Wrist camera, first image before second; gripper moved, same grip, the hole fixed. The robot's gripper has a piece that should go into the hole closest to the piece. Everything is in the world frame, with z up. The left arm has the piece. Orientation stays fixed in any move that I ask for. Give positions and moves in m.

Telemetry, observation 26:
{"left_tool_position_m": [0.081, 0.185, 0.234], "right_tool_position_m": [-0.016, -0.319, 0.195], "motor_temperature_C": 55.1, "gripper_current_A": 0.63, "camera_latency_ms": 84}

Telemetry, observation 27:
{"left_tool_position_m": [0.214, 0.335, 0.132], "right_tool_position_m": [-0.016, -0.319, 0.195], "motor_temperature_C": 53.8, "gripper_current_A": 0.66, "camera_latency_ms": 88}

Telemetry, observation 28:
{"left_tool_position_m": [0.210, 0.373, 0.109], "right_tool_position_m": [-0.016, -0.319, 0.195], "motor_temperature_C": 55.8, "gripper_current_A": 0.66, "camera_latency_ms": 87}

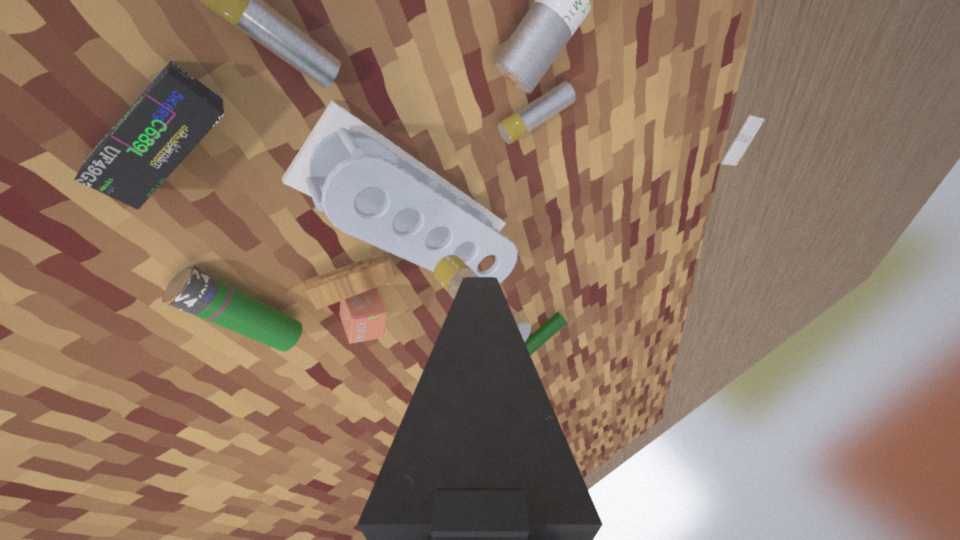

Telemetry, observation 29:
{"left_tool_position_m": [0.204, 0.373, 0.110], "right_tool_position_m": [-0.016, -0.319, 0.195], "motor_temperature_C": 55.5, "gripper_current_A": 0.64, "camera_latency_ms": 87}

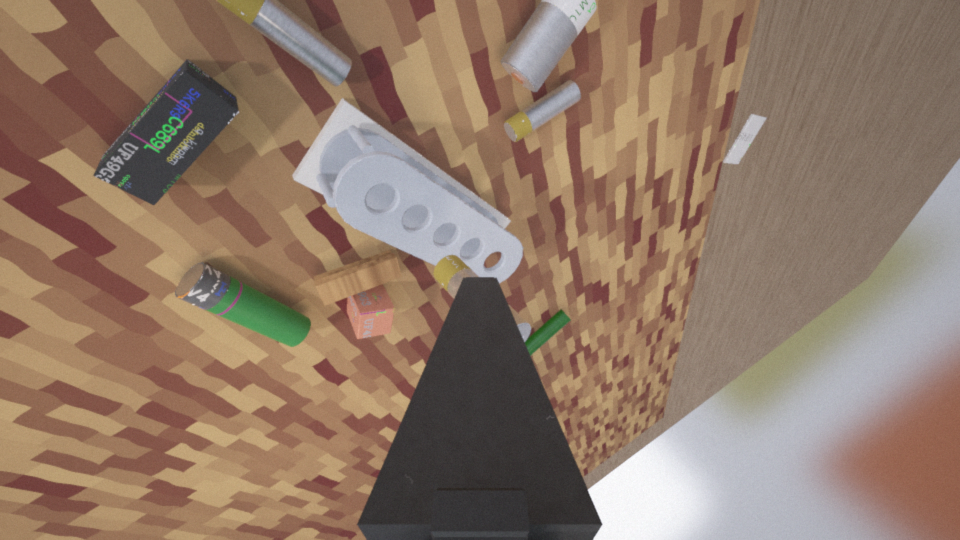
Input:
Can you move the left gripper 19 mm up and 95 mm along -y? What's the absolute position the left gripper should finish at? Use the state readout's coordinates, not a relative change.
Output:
[0.204, 0.278, 0.129]
